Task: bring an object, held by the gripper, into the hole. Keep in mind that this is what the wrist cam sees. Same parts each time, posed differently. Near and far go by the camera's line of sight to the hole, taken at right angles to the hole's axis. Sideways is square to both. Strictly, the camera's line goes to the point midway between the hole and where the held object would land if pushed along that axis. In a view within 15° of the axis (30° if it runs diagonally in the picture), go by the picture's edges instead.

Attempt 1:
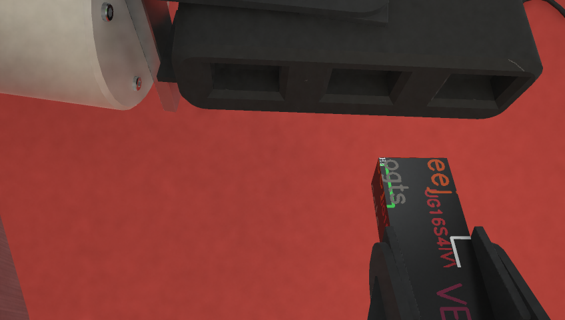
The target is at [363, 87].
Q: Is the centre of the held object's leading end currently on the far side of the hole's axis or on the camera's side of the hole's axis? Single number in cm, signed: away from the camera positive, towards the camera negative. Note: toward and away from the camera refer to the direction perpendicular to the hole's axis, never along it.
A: 1.24
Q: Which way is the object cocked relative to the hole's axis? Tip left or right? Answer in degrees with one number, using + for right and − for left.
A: -3
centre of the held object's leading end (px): [406, 169]

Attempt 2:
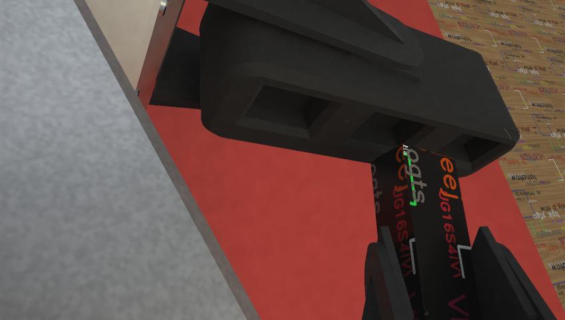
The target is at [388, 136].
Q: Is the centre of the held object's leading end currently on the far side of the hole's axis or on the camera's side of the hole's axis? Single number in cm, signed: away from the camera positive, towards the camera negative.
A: -0.39
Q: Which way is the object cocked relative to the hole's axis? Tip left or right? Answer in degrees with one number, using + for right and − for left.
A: 8
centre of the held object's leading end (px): [411, 158]

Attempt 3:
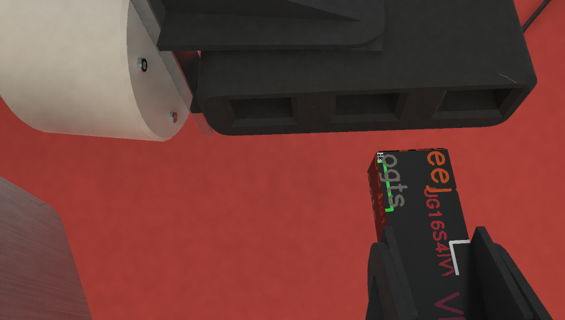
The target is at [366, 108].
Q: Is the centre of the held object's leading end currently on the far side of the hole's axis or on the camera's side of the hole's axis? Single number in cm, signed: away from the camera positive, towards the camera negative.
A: -0.96
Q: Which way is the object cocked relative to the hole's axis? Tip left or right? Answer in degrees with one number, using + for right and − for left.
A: -3
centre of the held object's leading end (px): [404, 158]

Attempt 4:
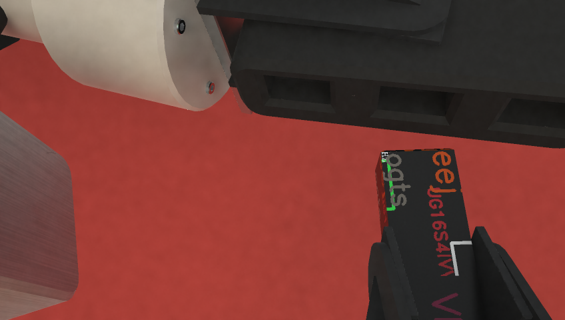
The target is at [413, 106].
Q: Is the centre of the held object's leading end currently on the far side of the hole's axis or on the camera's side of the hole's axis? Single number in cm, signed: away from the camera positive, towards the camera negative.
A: 0.25
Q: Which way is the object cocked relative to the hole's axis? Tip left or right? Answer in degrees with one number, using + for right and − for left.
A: -12
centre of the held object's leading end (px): [412, 158]

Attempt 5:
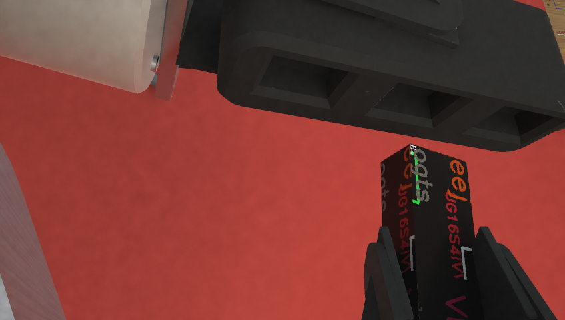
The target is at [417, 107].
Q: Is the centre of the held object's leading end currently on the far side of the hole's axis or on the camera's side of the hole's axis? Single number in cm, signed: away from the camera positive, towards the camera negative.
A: 0.66
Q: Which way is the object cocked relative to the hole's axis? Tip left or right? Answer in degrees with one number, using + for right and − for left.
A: 4
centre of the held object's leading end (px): [422, 159]

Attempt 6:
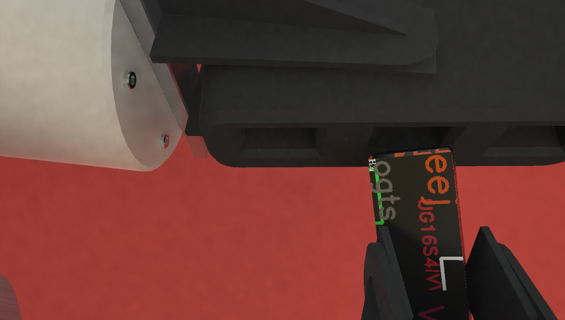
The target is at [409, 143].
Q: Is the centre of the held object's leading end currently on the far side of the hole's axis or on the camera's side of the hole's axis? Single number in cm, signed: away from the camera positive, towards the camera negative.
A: -0.59
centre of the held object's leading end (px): [411, 150]

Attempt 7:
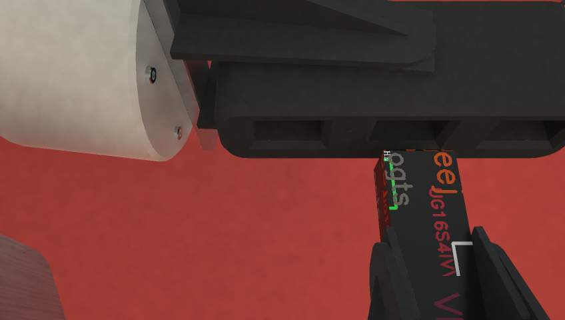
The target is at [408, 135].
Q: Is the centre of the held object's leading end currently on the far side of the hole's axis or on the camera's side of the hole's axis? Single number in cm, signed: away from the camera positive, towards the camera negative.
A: 0.00
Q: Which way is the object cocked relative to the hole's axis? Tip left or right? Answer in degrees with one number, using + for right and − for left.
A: 0
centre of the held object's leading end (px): [411, 158]

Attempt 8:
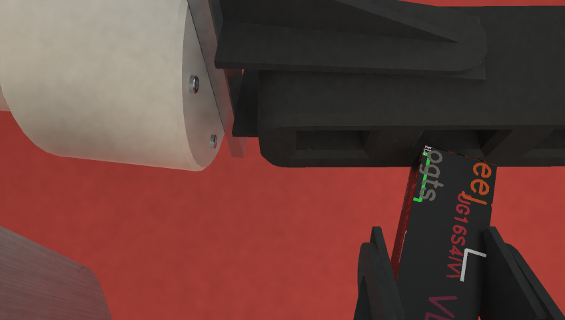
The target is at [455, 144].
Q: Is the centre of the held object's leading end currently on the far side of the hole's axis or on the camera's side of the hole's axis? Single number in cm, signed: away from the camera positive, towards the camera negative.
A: 0.13
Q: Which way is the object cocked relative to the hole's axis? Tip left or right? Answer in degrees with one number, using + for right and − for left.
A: 16
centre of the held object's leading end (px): [452, 162]
